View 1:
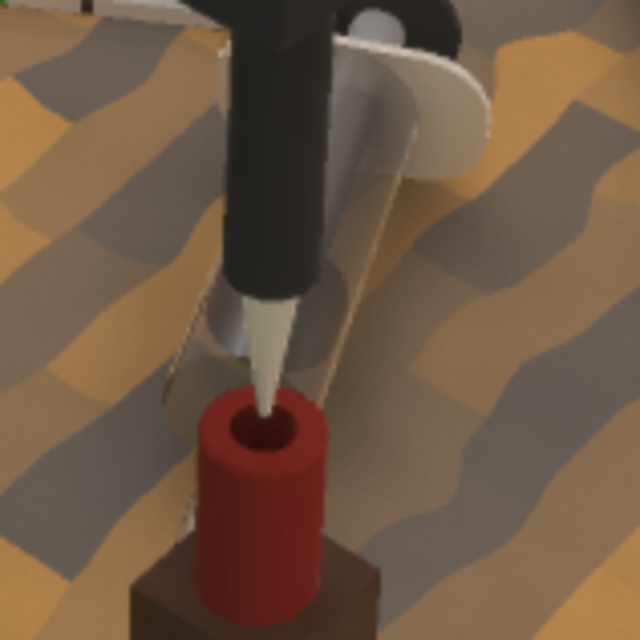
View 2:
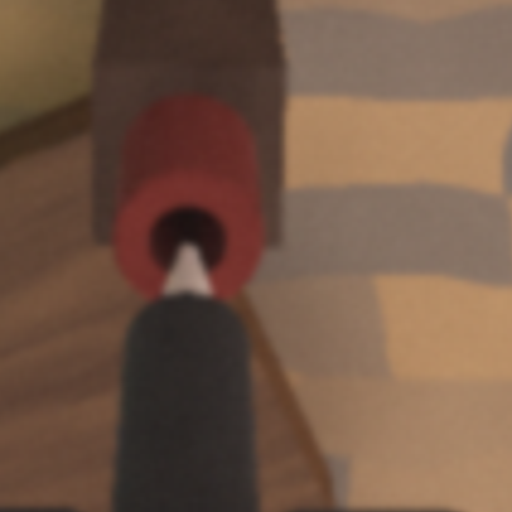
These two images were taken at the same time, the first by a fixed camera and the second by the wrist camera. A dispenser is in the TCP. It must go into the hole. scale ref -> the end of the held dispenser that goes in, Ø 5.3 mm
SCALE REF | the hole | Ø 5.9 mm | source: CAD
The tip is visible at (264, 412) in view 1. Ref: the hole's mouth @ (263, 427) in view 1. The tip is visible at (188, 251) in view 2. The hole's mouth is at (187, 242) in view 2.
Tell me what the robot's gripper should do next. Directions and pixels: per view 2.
It's lined up and straight, so guide it straight in.
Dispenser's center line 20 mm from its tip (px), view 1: (272, 236)
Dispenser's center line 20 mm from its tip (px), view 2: (186, 372)
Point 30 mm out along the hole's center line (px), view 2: (186, 432)
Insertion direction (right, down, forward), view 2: [0.02, -0.38, 0.93]
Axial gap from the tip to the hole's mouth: 1.8 mm
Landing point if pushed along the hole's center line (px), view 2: (188, 242)
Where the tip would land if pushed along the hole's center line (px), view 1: (263, 427)
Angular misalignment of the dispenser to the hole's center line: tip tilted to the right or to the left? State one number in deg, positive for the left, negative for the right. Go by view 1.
0.0
